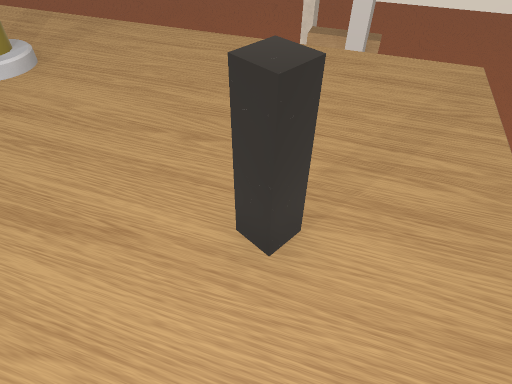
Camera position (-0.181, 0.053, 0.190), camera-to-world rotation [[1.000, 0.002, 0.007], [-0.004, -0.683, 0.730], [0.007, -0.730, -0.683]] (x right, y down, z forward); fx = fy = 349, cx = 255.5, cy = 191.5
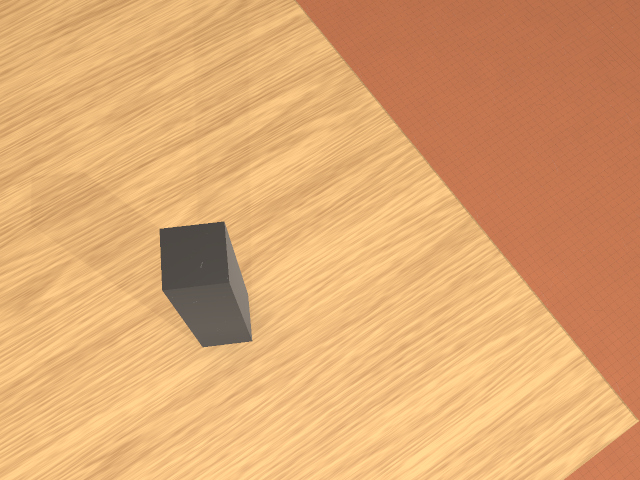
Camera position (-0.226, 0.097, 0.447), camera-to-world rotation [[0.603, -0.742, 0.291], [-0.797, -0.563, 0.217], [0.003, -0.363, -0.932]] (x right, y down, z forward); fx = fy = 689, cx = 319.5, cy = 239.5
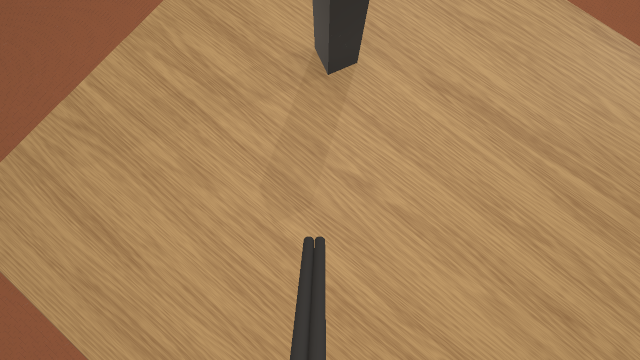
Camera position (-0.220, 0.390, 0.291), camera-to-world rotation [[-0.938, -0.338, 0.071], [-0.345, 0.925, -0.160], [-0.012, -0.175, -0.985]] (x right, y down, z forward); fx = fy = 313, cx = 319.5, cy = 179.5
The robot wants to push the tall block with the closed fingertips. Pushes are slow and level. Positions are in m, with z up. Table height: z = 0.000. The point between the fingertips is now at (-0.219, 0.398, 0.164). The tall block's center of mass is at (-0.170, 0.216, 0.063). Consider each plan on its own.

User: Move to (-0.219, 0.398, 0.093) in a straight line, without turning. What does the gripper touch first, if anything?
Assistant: Nothing

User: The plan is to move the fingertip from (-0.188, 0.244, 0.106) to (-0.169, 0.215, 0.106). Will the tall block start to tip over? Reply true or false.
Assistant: true

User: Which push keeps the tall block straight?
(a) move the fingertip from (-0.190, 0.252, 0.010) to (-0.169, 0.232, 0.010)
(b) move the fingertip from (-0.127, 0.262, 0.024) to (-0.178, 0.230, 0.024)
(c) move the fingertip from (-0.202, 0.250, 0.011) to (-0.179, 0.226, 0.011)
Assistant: (c)

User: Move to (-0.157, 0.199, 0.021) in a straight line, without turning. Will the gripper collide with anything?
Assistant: Yes.

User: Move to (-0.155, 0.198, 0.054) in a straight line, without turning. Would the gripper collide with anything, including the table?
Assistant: Yes.

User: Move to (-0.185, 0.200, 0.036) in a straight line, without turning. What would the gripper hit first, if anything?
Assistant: The tall block
